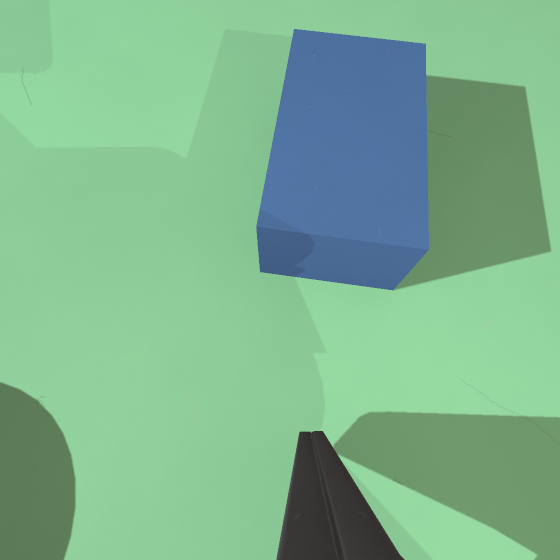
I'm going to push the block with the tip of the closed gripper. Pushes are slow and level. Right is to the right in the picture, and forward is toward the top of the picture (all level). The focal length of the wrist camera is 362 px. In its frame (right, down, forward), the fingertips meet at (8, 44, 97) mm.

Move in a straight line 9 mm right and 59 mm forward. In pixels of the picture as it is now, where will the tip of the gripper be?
(332, 246)

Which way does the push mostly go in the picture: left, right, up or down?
up

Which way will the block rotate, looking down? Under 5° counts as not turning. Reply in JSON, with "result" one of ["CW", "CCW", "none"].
{"result": "none"}
